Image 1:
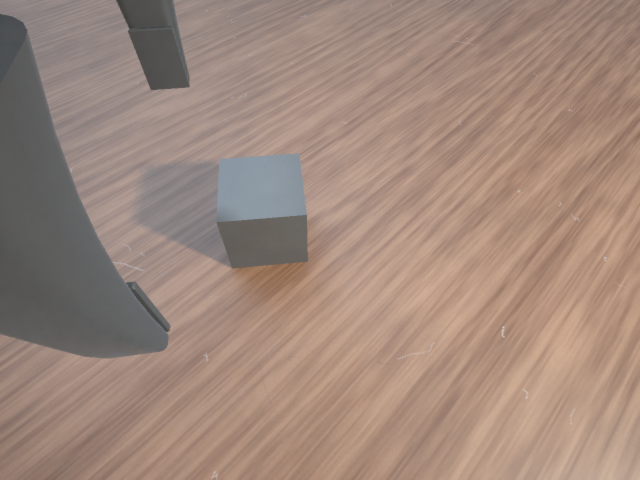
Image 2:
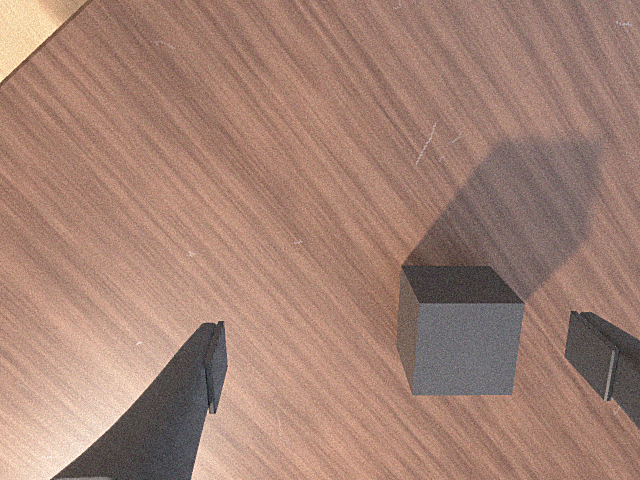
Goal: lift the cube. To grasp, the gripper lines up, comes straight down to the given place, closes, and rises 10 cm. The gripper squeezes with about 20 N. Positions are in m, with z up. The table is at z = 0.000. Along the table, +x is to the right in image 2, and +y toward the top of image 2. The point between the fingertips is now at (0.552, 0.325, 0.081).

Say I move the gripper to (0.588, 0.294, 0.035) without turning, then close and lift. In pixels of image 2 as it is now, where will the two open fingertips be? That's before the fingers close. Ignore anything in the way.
(340, 356) and (591, 349)

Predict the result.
It's held firmly, and lifts cleanly.
